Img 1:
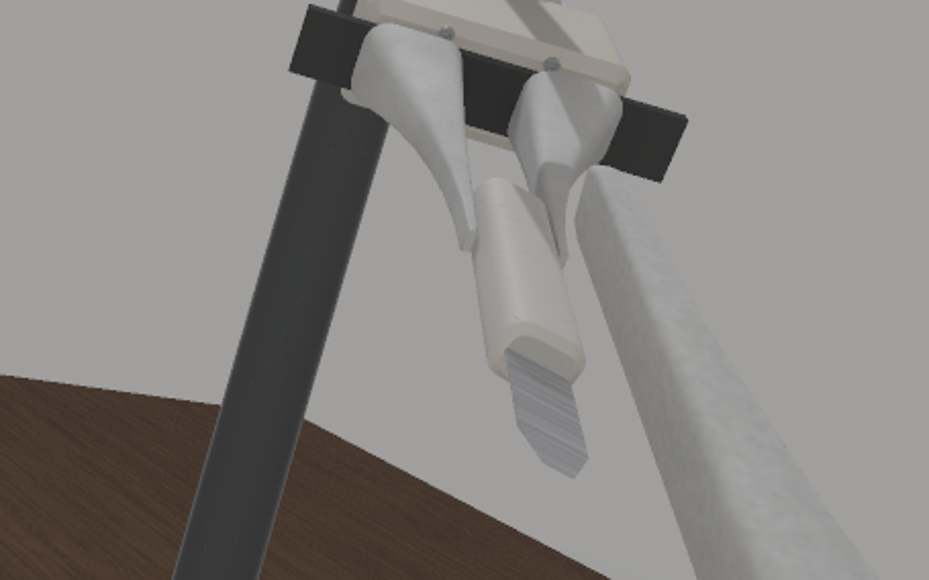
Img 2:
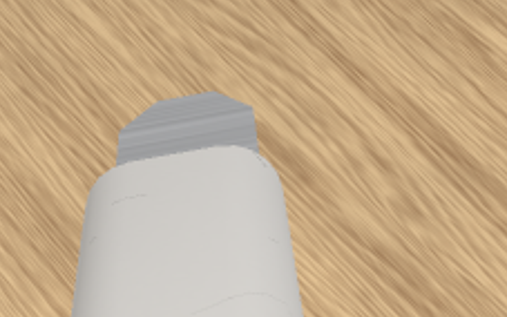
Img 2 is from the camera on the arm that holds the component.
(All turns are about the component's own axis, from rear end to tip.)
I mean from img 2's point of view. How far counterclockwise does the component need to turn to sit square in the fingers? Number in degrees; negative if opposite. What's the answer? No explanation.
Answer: -13.4
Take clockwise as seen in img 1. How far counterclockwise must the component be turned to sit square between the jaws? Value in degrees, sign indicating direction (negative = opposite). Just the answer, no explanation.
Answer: +13.4
